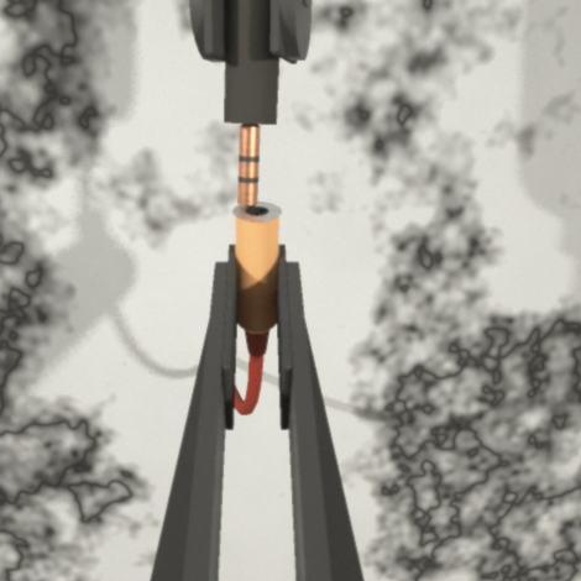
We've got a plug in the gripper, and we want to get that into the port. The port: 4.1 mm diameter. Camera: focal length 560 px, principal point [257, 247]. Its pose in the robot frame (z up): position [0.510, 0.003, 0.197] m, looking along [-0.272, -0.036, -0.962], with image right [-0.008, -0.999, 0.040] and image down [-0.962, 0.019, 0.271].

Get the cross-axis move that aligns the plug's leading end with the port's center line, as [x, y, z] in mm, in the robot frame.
[-0.3, -1.6, 1.3]

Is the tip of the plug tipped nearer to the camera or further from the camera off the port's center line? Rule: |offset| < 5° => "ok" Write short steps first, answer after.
If it were straight, the plug would be seen about 66° from end-on
It's seen about 80° from end-on
Its tail end leans 80 - 66 = 14° further from the camera, so its tip points nearer to the camera
=> Nearer

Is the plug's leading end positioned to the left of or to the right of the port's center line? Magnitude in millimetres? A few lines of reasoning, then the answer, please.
Tip at [247, 206], port at [257, 211]
Gap along the axis ≈ 0.4 mm
Pushed straight in, it lands at [247, 208]
Its miss has a component of 9.6 px to the left
Scale that way ≈ 5.8 px/mm
Offset = 9.6 / 5.8 = 1.7 mm
=> Left, 1.7 mm

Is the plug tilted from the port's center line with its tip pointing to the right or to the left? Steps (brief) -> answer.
Tip at [247, 206]
30 mm back along its center line: [253, 21]
If it were straight, that would be at [245, 20]
The difference has a component of 7.6 px to the right
At about 6.49 px/mm, that's 7.6 / 6.49 = 1.2 mm
Its tail end leans asin(1.2 / 30) = 2° that way, so its tip points to the left
=> Left

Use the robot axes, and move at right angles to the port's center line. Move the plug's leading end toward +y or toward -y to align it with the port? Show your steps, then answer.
Move to the right ≈ 1.7 mm, along [-0.01, -1.00, 0.03]
Move further from the camera ≈ -1.3 mm, along [0.21, -0.03, -0.98]
y: 1.7 × -1.0 + -1.3 × -0.03 = -1.7 mm
=> -y

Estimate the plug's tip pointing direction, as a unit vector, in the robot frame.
[-1.00, 0.05, 0.03]

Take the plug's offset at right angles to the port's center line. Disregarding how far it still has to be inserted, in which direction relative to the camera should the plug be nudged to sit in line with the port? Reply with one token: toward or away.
toward

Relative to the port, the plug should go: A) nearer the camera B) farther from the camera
A

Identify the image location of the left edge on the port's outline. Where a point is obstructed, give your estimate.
[245, 211]

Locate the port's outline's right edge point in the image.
[269, 211]

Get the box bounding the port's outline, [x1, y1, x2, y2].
[245, 206, 269, 216]

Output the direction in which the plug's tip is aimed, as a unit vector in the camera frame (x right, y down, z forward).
[-0.04, 0.97, 0.24]
